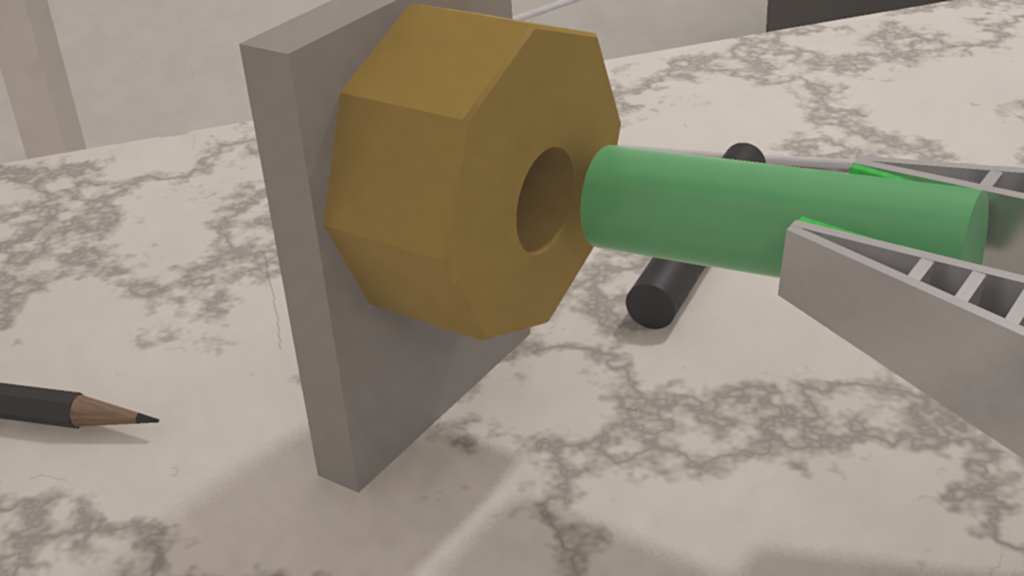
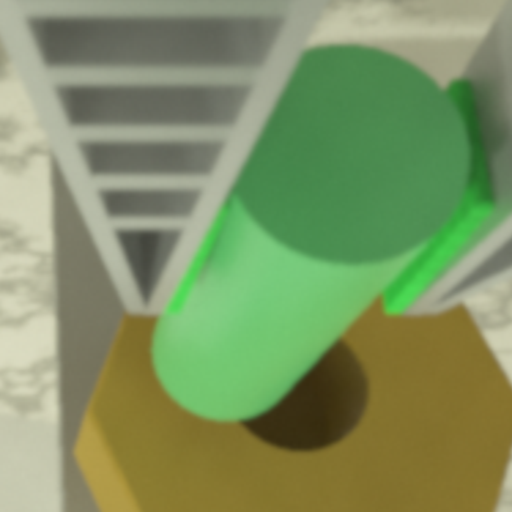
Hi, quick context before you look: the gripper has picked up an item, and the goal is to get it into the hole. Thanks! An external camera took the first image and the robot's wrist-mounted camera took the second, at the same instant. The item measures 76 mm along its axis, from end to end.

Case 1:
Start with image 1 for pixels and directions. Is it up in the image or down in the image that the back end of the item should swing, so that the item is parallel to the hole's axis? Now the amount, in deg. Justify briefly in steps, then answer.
Tip at [605, 196]
50 mm back along its center line: [834, 229]
If it were straight, that would be at [830, 251]
The difference has a component of 22.2 px up in the image
At about 5.18 px/mm, that's 22.2 / 5.18 = 4.3 mm
Its back end leans asin(4.3 / 50) = 5° that way, so its tip points down in the image
Answer: down, 5°
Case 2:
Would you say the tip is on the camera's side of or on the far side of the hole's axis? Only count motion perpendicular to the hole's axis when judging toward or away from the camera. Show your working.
Image 1: tip at [605, 196], hole at [546, 201]
Image 2: tip at [224, 350], hole at [296, 381]
Let g be the gap along the axis, d the offset away from image 1's camera, and s the offset downward in image 1
s ≈ -3.9 mm
In image 1 it looks 12.0 mm out along the axis: 0.88 g + 0.48 d = 12.0
In image 2 it looks -11.2 mm across the axis (right is positive): -0.98 d - 0.18 s = -11.2
Solving: g = 7.0 mm, d = 12.1 mm
Answer: far side
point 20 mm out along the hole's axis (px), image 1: [631, 222]
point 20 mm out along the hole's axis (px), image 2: [330, 340]
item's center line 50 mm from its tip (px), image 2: [290, 243]
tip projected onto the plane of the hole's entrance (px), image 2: [216, 363]
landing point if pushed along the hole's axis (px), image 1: [576, 189]
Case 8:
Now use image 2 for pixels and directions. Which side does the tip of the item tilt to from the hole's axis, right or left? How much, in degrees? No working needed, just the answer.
right, 2°
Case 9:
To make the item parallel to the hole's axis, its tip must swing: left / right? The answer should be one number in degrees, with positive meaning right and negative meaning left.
-2
